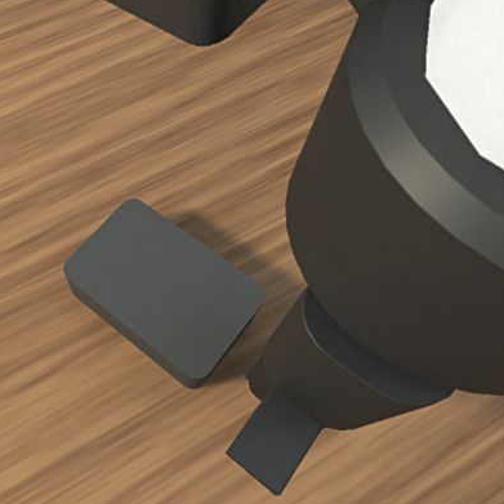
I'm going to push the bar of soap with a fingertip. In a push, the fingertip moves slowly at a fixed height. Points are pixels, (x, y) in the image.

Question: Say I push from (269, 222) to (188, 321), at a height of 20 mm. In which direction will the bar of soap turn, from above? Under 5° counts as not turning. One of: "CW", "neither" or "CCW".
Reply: CW
